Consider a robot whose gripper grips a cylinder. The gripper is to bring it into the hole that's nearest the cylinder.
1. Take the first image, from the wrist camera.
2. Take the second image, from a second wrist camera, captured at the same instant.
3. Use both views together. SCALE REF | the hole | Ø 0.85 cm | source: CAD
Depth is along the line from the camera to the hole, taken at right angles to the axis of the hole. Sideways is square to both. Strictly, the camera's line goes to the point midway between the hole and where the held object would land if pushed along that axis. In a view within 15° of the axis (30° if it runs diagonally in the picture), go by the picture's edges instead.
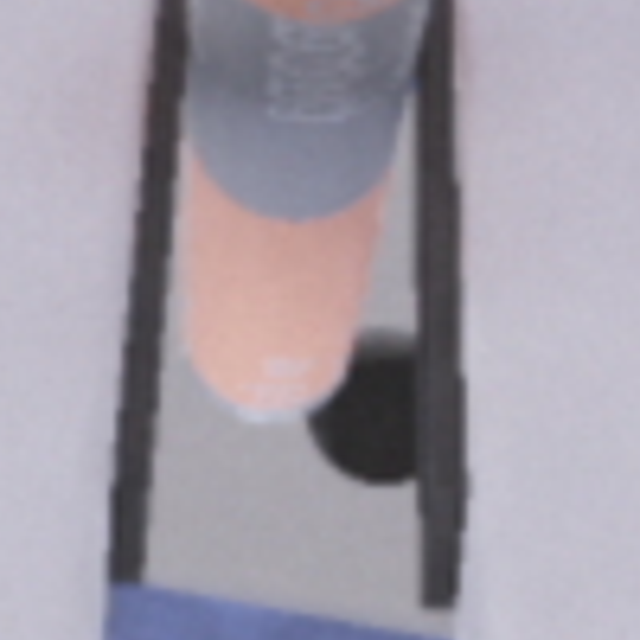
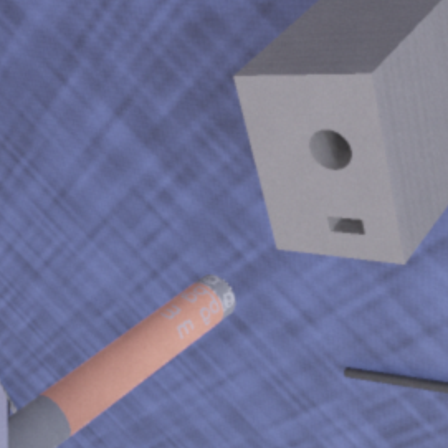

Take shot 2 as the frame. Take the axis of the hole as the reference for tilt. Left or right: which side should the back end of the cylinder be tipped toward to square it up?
Right
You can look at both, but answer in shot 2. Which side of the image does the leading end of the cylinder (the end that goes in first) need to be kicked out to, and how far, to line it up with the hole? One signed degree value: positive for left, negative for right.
9.0°
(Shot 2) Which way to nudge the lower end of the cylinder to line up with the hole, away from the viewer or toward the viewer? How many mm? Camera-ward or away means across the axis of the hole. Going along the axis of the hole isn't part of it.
toward, 0.9 mm
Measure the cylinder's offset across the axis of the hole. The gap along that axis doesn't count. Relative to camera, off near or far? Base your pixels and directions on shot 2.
Far
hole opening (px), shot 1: (383,406)
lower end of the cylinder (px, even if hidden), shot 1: (265,341)
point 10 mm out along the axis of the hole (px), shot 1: (371,389)
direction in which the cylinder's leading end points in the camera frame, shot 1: [0.04, 0.38, 0.92]
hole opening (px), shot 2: (330,149)
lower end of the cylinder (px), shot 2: (221,291)
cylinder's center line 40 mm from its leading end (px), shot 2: (38,427)
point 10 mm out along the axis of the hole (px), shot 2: (304,177)
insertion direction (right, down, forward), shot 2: [0.60, -0.58, 0.55]
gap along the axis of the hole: 41.6 mm
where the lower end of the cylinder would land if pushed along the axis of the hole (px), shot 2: (338,161)
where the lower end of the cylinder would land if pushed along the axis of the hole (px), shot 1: (336,419)
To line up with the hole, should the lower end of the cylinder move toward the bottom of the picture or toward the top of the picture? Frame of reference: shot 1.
up
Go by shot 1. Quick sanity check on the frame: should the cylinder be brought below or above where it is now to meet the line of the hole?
Above
